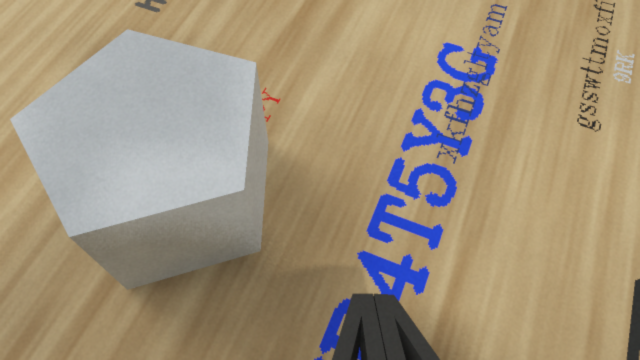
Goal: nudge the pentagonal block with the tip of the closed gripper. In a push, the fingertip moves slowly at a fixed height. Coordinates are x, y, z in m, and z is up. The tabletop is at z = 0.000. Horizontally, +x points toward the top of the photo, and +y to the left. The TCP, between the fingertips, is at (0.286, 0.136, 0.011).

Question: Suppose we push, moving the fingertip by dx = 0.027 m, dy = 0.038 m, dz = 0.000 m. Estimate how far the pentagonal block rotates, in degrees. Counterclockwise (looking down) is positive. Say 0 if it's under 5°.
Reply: 0

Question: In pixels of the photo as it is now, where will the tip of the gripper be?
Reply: (195, 184)

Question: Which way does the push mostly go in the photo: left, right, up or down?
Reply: left

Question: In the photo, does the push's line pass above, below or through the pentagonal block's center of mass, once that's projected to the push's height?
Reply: Through it
